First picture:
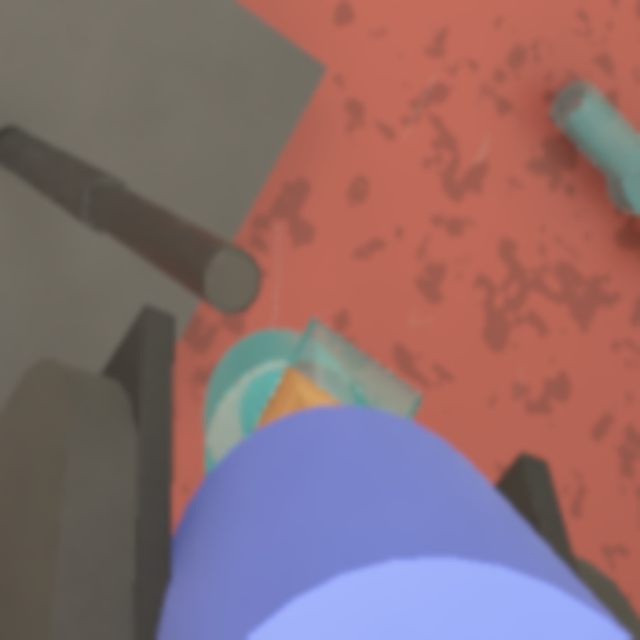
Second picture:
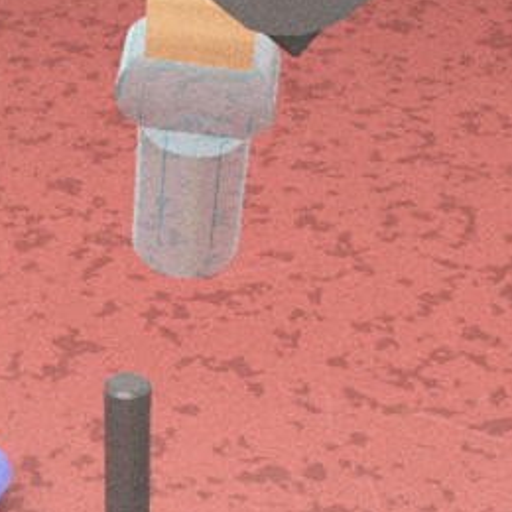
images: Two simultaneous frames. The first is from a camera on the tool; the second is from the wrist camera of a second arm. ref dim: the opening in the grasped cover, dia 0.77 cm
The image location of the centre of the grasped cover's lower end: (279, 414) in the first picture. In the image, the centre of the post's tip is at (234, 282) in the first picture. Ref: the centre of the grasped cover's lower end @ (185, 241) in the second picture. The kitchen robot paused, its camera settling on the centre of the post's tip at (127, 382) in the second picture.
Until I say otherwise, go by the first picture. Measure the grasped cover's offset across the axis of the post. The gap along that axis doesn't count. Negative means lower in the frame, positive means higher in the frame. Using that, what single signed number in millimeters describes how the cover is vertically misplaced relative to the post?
-7 mm
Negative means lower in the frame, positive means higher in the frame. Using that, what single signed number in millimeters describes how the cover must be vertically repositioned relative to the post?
+7 mm
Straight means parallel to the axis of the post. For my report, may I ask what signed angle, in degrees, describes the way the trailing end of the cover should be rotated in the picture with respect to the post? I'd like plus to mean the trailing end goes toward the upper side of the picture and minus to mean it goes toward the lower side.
-6.1°
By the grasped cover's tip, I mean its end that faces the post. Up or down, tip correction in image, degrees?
Up 6.1°
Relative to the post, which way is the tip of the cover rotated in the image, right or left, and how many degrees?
Right, 16.8 degrees
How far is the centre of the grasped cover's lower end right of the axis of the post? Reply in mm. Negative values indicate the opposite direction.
-3
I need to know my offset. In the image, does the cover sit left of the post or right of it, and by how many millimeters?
Left of it, 3 mm
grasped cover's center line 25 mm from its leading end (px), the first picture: (297, 469)
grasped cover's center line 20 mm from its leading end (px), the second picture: (194, 134)
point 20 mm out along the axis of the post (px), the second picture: (127, 262)
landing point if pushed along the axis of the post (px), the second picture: (181, 380)
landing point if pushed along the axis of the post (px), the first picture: (208, 356)
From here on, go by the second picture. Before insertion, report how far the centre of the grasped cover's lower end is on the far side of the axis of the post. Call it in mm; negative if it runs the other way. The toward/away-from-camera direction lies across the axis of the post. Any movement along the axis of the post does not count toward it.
1
